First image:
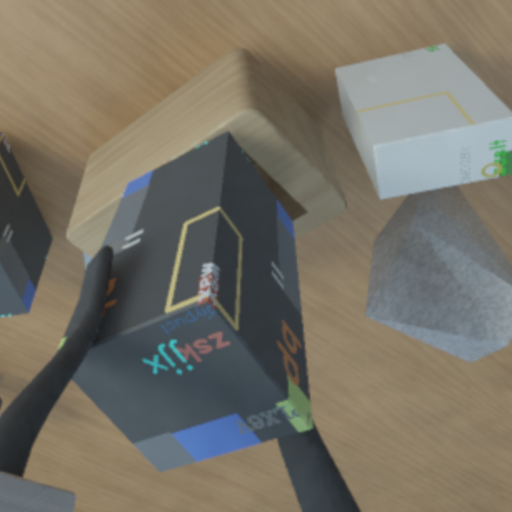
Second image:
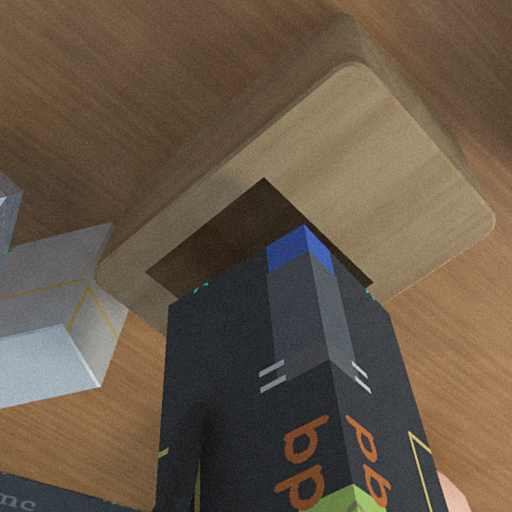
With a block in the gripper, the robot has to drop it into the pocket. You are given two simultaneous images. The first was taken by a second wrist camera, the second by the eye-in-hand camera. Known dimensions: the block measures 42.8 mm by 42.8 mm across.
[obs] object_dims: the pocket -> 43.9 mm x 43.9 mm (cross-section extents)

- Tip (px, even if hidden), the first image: [210, 201]
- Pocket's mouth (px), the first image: [225, 207]
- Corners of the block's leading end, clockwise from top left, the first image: [130, 182], [228, 131], [291, 221], [194, 263]
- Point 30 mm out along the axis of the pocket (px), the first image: [230, 276]
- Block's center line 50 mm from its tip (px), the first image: [192, 317]
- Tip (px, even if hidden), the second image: [282, 308]
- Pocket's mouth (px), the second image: [260, 277]
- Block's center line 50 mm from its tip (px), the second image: [305, 490]
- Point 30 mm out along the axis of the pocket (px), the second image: [252, 358]
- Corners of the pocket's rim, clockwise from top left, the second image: [144, 271], [263, 176], [374, 282], [257, 361]
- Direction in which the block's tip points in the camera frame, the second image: [-0.13, -0.59, 0.80]
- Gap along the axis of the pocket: 4.3 mm
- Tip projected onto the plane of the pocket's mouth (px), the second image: [283, 297]
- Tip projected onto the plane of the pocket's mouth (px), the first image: [209, 193]

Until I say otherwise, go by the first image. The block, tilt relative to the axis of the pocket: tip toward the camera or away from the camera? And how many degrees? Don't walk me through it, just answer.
Away, 8°

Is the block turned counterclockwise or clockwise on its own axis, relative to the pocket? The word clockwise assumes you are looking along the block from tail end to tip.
Clockwise

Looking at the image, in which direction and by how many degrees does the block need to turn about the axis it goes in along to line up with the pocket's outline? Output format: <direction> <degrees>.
counterclockwise 7

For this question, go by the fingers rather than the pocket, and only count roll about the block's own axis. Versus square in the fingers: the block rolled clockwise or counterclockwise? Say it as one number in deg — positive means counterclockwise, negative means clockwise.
-23

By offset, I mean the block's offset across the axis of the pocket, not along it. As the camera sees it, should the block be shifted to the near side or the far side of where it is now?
the far side

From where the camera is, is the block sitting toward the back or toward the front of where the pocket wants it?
front

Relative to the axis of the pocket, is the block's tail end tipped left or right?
Left

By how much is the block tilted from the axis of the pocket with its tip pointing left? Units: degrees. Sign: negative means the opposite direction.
-6

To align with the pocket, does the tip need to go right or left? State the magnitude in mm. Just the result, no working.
Right, 5.6 mm

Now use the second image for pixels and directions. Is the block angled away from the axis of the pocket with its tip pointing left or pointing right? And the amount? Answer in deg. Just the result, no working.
Left, 7°

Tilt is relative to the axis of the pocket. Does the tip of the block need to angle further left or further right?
Further right
